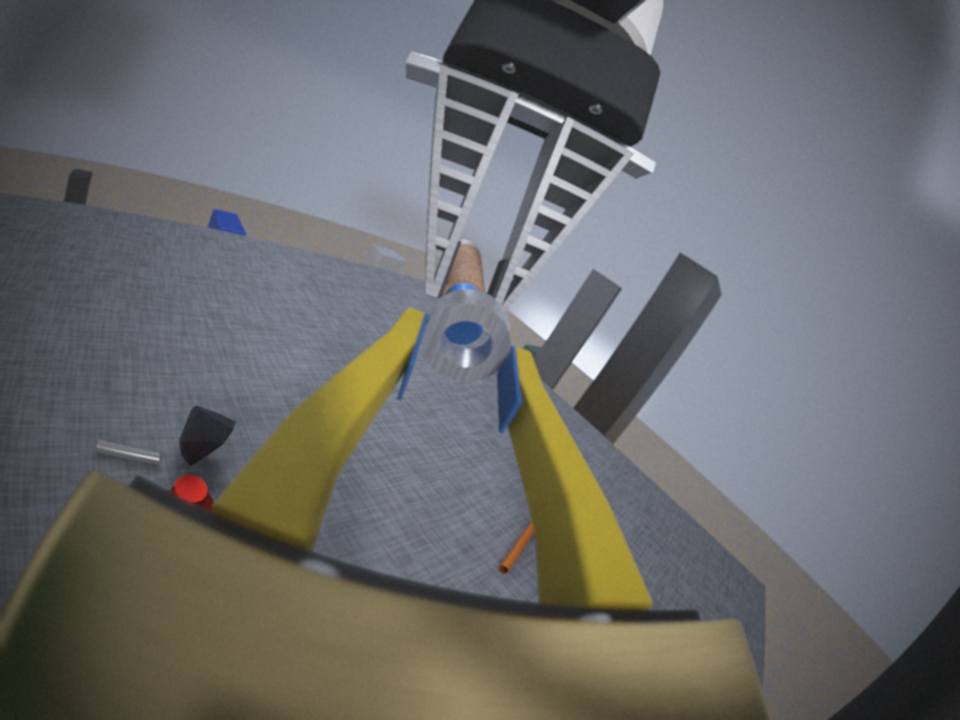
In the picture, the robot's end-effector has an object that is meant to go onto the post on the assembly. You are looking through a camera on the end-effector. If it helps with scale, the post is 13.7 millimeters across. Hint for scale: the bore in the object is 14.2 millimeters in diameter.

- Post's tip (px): (462, 326)
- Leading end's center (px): (467, 327)
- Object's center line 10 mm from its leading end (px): (466, 344)
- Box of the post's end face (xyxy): [440, 307, 483, 344]
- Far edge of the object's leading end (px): (467, 362)
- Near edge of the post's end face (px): (462, 307)
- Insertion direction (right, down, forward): [-0.05, -0.54, 0.84]
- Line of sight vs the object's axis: 27°
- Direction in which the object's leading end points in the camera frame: [0.00, -0.53, 0.85]
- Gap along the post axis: 10.9 mm
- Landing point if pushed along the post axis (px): (467, 311)
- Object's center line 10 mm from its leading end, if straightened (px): (467, 344)
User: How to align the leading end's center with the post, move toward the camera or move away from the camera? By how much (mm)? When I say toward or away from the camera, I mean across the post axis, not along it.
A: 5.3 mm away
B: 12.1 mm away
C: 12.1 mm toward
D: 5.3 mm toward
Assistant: A
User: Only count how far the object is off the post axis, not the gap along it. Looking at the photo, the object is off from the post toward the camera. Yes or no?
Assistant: Yes
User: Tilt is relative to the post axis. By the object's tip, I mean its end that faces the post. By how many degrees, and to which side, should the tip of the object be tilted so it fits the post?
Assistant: 3° to the left
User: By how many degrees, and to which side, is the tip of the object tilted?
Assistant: 3° to the right
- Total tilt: 3°
